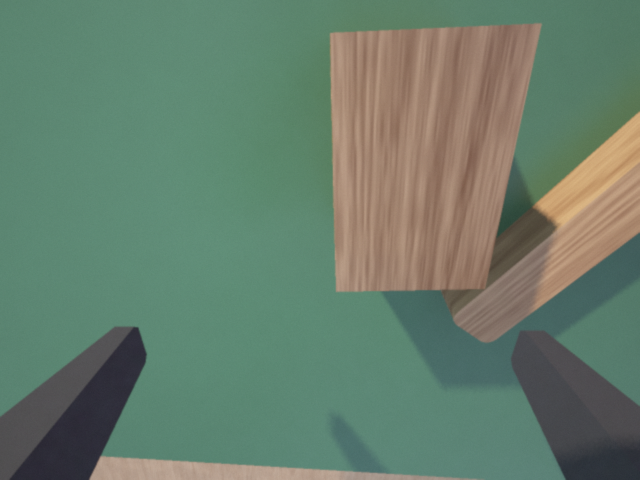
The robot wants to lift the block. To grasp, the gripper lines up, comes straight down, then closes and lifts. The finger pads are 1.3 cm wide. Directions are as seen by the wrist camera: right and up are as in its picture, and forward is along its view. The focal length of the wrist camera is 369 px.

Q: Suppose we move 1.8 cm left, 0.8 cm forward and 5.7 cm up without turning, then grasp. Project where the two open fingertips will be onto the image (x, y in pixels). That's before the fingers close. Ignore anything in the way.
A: (95, 152) and (441, 152)

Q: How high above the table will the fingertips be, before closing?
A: 2.1 cm

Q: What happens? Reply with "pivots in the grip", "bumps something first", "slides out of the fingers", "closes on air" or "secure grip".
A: bumps something first

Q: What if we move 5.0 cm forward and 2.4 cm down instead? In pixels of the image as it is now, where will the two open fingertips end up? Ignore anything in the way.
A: (199, 364) and (452, 367)

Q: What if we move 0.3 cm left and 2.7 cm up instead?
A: (130, 247) and (503, 249)
